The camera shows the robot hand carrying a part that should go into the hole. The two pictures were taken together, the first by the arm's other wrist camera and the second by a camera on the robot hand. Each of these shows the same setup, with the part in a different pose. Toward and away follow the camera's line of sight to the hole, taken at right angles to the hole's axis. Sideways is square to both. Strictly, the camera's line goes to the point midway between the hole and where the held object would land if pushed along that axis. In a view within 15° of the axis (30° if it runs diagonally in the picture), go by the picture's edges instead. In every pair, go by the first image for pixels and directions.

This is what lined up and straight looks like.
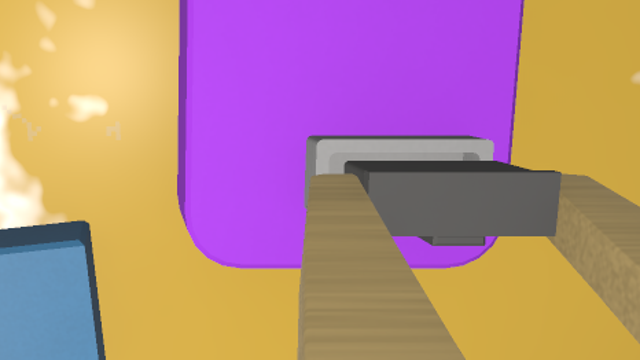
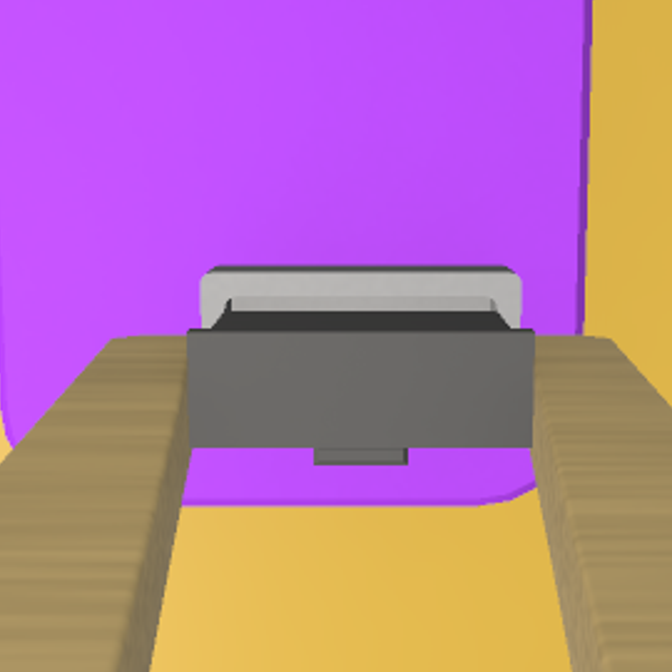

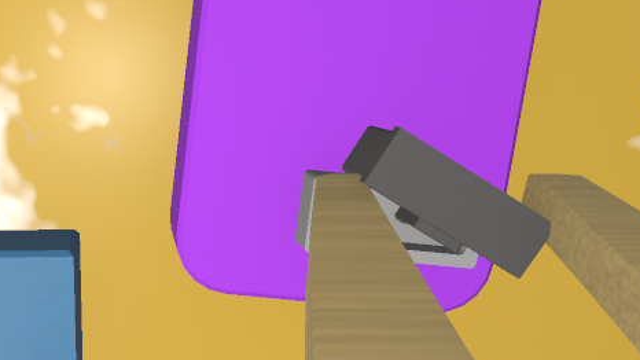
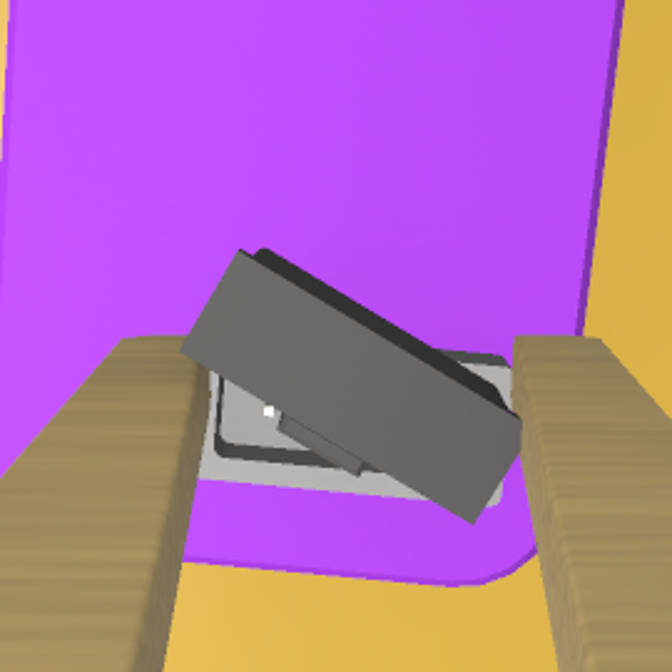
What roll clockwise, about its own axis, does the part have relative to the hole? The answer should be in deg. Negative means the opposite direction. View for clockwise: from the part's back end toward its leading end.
26
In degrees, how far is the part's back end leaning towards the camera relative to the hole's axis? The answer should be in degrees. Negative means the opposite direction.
0
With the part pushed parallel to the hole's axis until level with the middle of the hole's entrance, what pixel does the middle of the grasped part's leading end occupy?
(402, 179)
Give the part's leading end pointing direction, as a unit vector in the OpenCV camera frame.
[0.00, -0.19, 0.98]

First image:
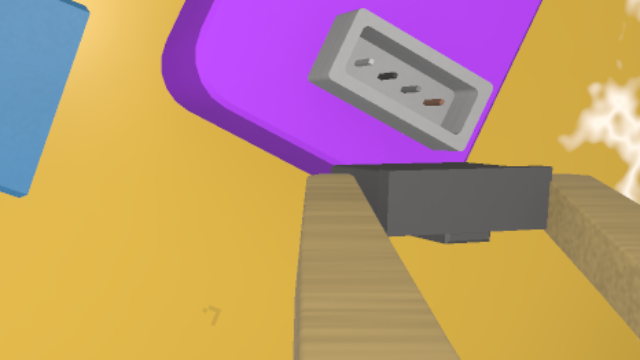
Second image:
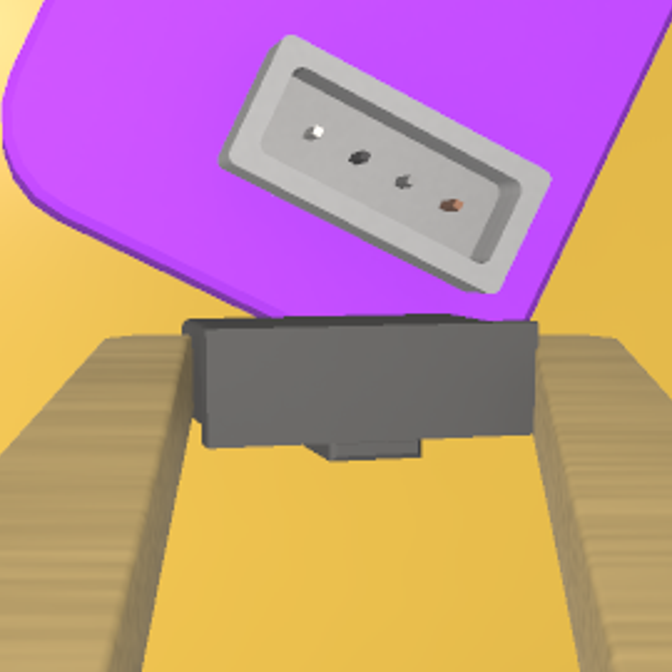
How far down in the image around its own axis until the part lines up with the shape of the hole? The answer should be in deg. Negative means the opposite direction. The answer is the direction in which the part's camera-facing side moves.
-27
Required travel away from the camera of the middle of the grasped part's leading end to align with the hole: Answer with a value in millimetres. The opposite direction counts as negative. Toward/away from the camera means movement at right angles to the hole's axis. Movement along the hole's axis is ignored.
8
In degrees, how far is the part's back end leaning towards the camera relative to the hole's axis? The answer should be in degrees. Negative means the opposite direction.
-3
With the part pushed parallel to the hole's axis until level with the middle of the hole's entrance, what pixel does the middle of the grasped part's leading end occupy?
(358, 184)
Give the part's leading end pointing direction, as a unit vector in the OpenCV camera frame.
[-0.27, -0.13, 0.95]

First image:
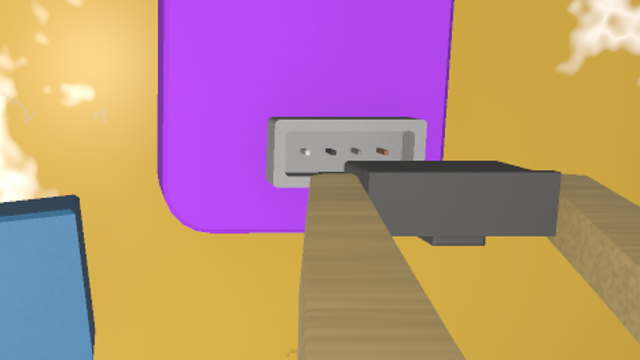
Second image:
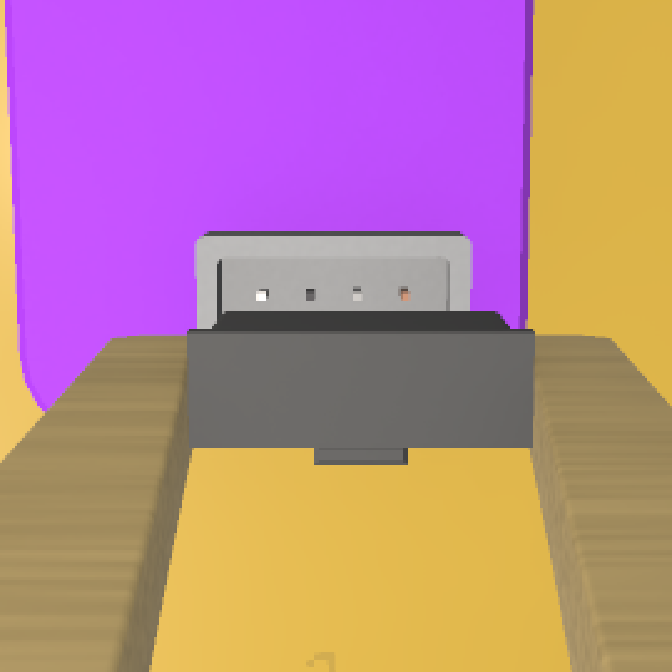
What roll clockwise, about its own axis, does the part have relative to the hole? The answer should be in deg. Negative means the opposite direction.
0
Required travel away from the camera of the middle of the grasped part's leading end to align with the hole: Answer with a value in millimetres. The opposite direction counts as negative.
-2
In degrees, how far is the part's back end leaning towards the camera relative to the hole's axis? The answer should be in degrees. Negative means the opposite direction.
1
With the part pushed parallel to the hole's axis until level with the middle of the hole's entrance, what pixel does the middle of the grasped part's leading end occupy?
(362, 162)
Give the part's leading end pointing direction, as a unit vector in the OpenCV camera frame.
[0.00, -0.19, 0.98]

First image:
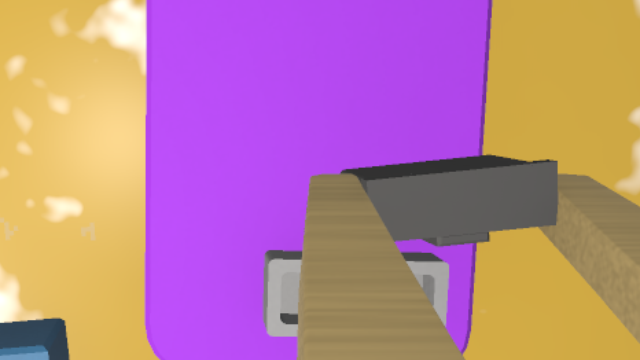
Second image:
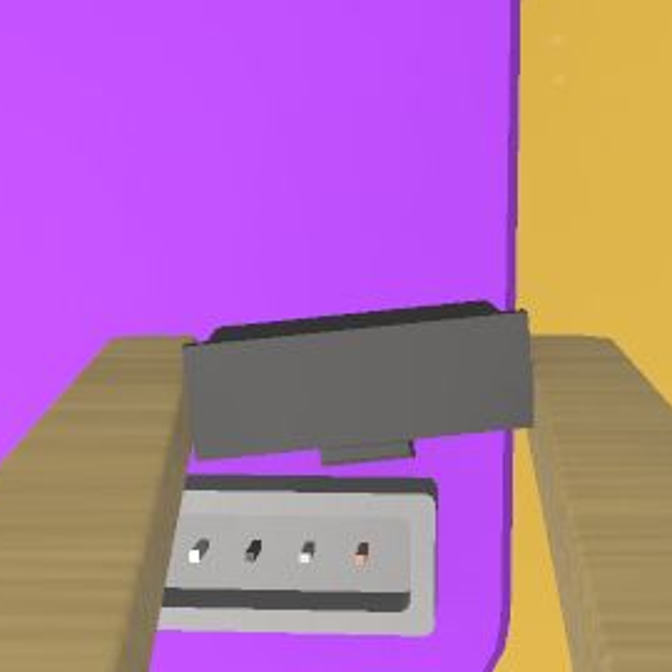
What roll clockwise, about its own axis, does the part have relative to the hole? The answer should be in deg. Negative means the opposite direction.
-6
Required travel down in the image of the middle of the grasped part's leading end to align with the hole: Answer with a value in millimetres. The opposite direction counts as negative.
16
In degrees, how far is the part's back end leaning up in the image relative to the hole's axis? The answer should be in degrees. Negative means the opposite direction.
0
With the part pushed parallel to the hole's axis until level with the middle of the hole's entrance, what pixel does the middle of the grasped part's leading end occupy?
(410, 185)
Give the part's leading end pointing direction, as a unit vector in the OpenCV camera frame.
[-0.02, -0.16, 0.99]
